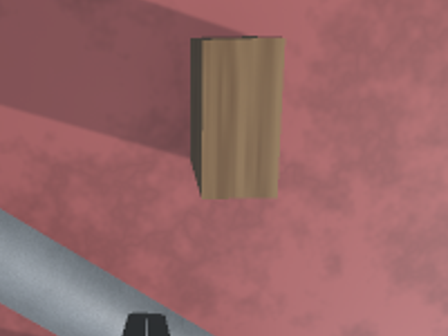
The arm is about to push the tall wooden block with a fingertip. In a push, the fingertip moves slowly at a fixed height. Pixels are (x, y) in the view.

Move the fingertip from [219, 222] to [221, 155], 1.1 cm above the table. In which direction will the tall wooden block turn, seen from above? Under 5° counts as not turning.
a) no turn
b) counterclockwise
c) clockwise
a
